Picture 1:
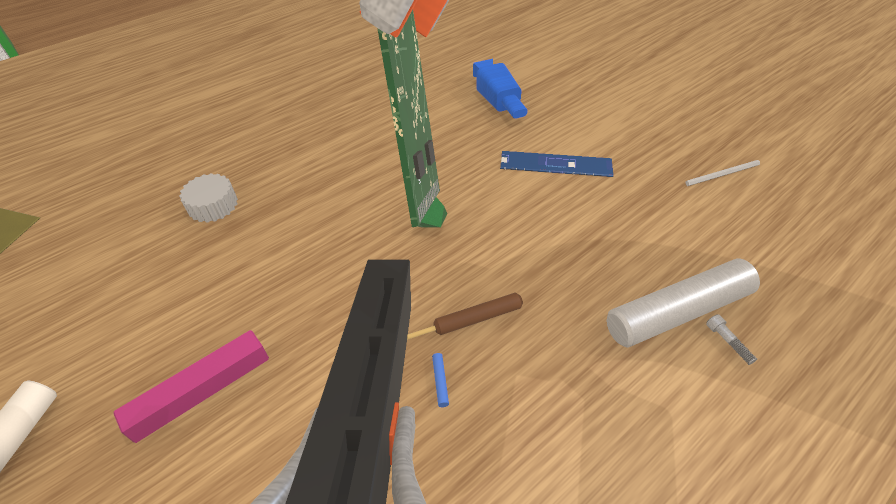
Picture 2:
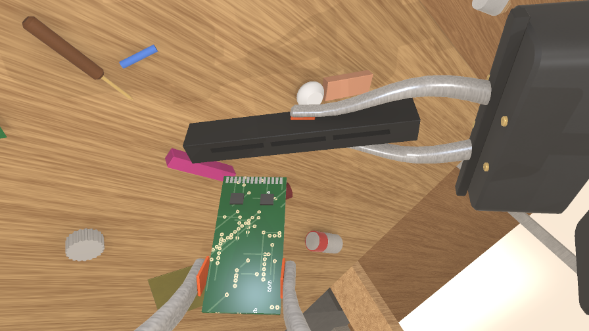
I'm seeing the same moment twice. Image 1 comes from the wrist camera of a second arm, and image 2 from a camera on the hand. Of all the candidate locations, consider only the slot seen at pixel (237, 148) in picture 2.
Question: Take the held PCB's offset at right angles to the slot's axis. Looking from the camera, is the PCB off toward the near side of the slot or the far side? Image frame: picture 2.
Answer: Near side
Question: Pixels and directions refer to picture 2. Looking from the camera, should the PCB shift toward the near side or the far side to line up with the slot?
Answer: Far side
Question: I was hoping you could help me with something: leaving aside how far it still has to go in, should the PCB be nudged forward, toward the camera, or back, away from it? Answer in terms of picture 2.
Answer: back
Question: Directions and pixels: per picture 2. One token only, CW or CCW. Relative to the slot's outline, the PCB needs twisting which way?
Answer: CCW
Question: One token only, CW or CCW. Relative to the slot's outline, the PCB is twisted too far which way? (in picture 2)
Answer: CW
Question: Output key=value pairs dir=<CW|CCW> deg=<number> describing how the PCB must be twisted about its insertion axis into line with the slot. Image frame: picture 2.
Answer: dir=CCW deg=8
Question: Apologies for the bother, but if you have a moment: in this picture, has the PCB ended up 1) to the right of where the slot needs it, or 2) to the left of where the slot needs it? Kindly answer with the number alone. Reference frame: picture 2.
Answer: 1
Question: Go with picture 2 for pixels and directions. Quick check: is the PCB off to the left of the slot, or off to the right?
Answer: It's off to the right.
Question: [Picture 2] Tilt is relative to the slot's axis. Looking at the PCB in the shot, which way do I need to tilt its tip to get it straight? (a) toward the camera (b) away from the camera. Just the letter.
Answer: b
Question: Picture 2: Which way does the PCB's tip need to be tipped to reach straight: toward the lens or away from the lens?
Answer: Away from the lens, by 8°.
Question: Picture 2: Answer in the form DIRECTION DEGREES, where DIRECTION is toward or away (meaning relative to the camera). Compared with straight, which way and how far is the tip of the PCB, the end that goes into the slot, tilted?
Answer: toward 8
